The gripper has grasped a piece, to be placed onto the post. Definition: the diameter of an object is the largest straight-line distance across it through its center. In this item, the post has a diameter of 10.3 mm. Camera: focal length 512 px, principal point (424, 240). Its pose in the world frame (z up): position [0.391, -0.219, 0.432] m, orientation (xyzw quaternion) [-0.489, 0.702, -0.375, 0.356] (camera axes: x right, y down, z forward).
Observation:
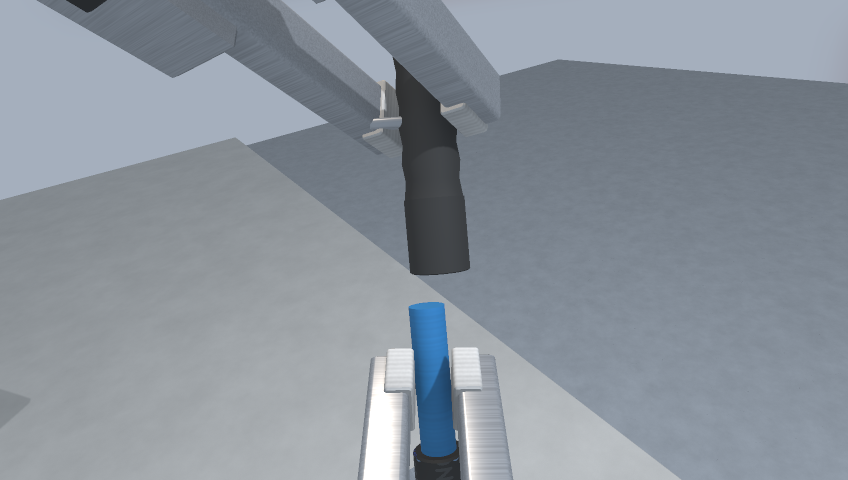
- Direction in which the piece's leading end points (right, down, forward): [0.09, 0.99, 0.06]

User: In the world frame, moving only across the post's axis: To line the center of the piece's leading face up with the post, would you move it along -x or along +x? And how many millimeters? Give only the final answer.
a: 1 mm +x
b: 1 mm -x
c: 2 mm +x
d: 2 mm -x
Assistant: d

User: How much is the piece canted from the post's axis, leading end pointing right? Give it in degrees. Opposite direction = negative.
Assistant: 0
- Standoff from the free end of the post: 9 mm
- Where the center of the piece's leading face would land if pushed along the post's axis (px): (442, 301)
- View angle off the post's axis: 79°
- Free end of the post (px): (426, 305)
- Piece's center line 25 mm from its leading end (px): (432, 184)

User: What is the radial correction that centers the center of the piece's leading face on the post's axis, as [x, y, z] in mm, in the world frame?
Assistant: [-2.2, 5.4, 1.8]

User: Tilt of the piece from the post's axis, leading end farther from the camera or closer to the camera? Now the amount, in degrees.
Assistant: 0°
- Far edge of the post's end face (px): (426, 302)

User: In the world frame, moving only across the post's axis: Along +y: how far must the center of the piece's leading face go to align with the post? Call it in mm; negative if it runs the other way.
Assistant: +5

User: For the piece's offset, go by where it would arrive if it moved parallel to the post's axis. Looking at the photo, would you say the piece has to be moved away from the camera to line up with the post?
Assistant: No
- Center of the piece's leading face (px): (440, 270)

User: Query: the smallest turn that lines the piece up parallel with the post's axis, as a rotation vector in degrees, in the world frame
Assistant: [0, 0, 0]

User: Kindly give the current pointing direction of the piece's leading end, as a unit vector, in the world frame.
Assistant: [-0.39, 0.15, -0.91]
